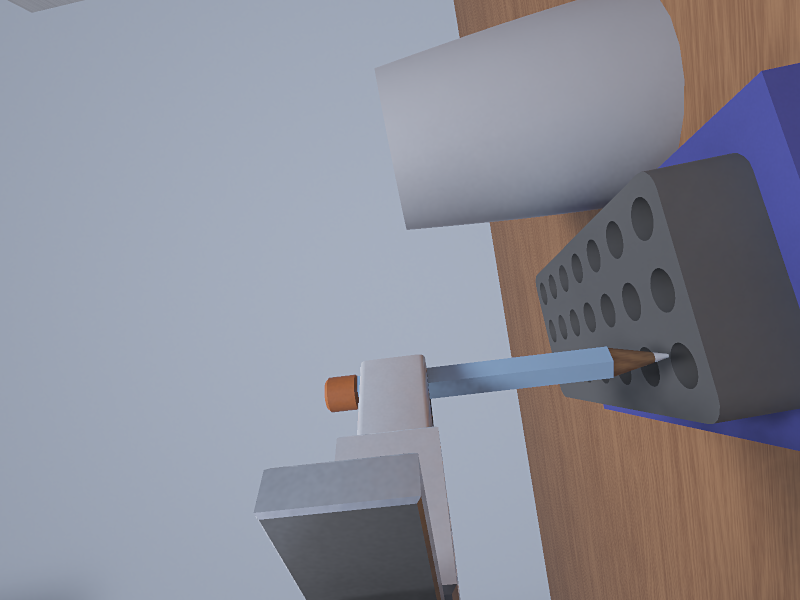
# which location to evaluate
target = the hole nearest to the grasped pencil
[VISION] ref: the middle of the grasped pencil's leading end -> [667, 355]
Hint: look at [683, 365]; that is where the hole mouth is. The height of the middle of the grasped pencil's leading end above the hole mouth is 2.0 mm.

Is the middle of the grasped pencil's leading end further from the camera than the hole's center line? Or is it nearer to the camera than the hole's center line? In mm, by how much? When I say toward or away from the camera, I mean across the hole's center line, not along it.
2.7 mm further
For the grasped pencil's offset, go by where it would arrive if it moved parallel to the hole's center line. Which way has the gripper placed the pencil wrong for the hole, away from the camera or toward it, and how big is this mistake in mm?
Away from the camera, 2.7 mm.
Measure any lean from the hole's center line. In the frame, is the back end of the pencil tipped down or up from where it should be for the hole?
up
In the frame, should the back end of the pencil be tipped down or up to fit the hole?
down
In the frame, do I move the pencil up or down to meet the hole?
down
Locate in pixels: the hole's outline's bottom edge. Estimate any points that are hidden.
[691, 389]
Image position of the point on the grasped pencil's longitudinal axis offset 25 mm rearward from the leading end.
[580, 365]
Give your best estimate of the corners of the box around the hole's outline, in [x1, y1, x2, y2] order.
[670, 342, 698, 389]
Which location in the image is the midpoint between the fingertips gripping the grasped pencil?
[396, 380]
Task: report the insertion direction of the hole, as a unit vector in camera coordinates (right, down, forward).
[0.98, -0.19, -0.05]
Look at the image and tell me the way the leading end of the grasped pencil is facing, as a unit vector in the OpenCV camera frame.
[0.99, -0.13, -0.05]
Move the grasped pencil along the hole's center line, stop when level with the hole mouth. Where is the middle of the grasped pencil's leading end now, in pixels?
[675, 354]
